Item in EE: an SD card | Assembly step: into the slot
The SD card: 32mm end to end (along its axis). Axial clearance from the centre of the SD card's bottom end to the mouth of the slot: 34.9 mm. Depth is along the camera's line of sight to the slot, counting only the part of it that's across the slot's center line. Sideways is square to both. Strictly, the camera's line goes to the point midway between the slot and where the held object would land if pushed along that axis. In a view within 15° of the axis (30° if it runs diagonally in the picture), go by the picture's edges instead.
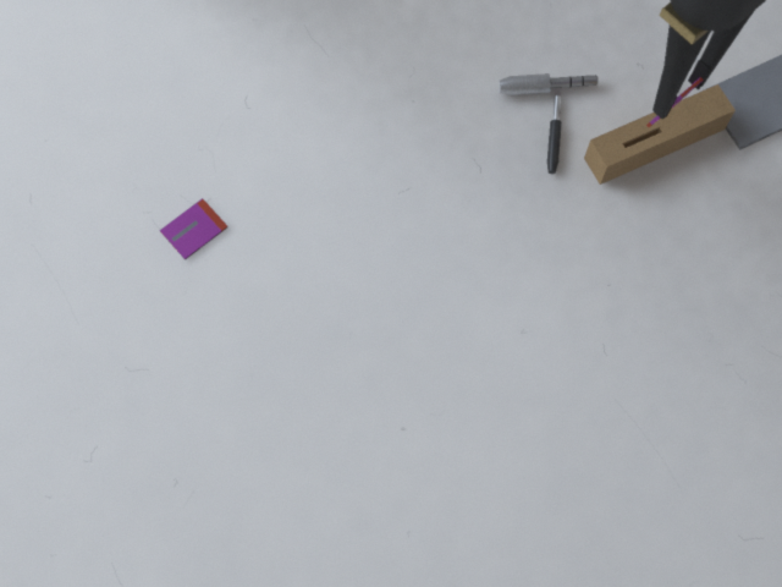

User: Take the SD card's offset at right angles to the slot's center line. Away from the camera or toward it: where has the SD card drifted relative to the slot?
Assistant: Toward it
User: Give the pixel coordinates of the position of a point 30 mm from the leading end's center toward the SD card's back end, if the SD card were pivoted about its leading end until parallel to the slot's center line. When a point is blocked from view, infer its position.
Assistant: (675, 85)
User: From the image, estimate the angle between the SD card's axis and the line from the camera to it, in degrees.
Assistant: 33°
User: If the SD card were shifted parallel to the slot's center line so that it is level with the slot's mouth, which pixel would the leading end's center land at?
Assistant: (647, 145)
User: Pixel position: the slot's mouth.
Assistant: (643, 137)
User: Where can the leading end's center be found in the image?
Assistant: (662, 114)
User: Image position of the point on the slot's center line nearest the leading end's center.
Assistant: (656, 106)
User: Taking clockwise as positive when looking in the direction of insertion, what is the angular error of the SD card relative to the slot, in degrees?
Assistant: -16°
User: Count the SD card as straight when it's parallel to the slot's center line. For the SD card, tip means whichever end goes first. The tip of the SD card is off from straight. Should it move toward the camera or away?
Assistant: toward
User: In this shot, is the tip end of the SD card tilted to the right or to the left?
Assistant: It's tilted to the left.
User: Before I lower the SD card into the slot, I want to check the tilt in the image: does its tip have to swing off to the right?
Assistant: Yes
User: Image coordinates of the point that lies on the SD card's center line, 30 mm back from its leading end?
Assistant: (685, 92)
